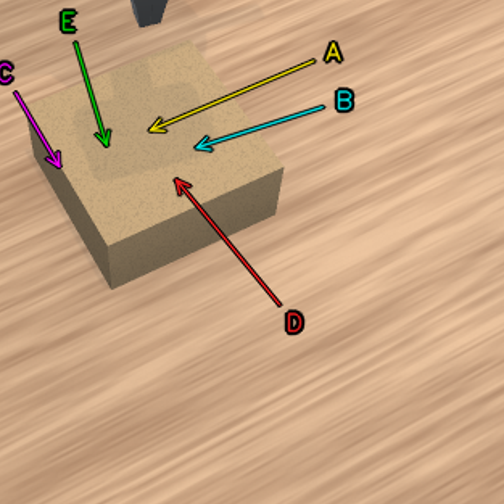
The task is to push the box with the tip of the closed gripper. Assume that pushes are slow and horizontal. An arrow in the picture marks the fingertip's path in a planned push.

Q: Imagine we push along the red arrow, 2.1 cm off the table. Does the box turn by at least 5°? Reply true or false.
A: false
